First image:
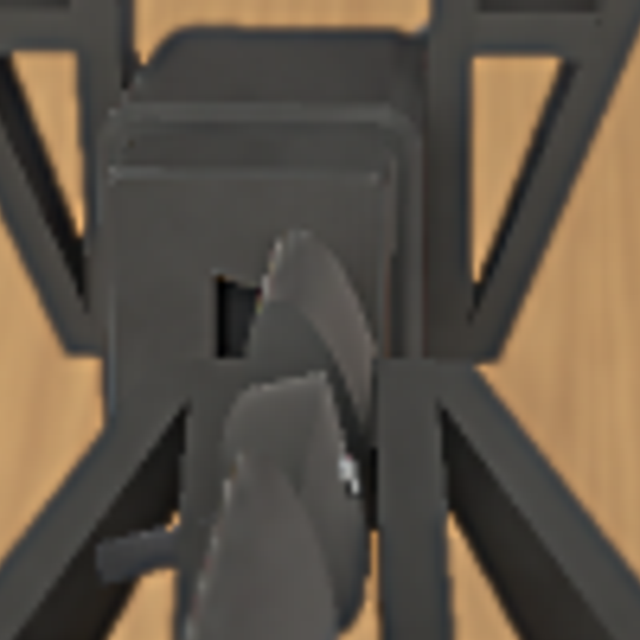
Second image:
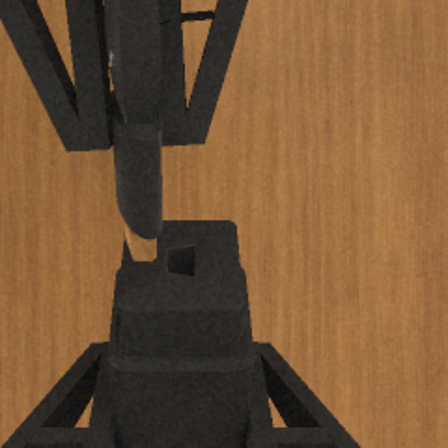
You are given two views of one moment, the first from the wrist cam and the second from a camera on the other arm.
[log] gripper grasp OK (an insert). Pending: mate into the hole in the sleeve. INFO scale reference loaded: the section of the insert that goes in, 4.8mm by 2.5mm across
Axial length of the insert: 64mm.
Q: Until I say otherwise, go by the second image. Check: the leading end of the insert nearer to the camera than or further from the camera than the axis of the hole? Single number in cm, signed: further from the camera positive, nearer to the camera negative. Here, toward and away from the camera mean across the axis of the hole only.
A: -0.16

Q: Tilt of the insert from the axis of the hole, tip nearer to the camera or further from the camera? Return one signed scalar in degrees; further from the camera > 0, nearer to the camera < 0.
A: 0

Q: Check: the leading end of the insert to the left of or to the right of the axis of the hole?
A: left

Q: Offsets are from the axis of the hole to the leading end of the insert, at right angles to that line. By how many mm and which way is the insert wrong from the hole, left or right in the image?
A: 4.4 mm left

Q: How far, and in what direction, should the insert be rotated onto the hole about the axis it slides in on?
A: 15 degrees clockwise

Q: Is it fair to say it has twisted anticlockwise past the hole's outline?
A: Yes

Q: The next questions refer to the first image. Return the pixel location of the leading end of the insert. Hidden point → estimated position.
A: (335, 314)

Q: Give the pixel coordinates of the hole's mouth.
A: (245, 335)

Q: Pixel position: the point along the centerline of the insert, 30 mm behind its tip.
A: (284, 573)

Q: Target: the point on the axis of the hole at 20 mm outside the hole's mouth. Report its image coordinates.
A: (200, 489)

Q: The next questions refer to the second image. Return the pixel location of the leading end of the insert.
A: (140, 253)

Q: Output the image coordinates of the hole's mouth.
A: (180, 259)

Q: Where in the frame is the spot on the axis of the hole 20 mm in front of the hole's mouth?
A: (180, 92)

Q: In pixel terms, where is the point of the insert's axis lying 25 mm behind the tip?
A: (131, 23)

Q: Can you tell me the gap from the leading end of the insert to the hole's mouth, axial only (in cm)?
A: 0.23 cm

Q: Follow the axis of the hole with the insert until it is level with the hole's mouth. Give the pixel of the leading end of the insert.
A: (141, 269)

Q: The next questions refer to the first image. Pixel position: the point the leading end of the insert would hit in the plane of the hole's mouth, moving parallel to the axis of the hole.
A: (337, 300)

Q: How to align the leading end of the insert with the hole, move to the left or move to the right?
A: left
